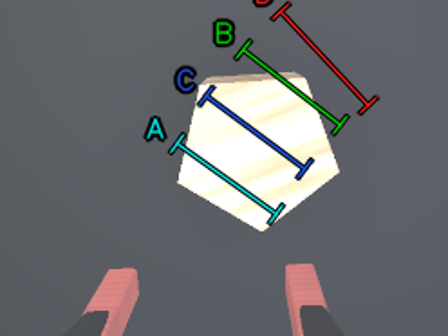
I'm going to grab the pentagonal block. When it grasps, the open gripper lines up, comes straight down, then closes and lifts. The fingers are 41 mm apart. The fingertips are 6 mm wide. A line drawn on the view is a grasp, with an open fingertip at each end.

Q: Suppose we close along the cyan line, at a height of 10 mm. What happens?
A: It's held firmly, and lifts cleanly.
